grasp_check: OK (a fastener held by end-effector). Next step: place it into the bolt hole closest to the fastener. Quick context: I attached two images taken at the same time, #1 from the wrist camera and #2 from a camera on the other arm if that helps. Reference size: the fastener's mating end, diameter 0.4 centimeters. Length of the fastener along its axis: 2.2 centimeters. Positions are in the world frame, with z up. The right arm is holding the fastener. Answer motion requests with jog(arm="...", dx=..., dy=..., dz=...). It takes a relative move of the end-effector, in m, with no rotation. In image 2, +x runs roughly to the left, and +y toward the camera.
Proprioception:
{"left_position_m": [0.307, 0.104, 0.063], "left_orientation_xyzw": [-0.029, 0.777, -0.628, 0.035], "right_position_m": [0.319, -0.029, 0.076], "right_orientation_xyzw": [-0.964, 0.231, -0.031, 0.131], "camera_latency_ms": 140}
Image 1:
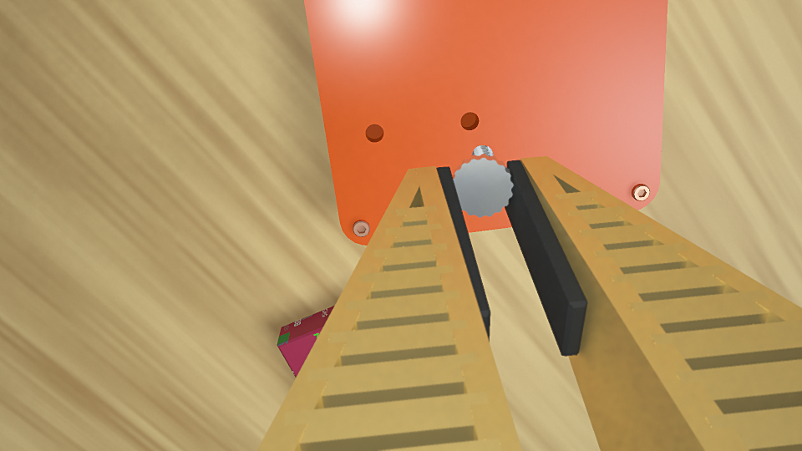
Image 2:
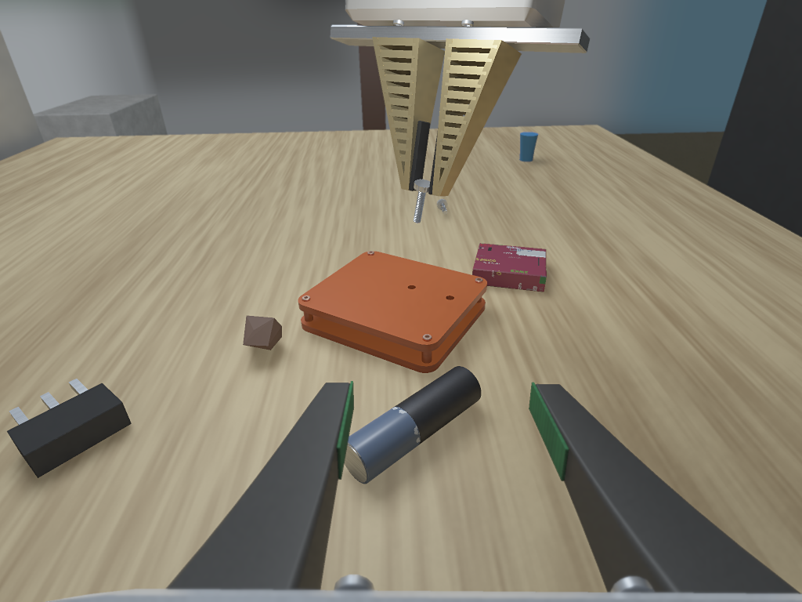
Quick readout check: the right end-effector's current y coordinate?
-0.029
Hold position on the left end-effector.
jog(arm="left", dx=0.000, dy=0.000, dz=0.000)
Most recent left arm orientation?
[-0.029, 0.777, -0.628, 0.035]
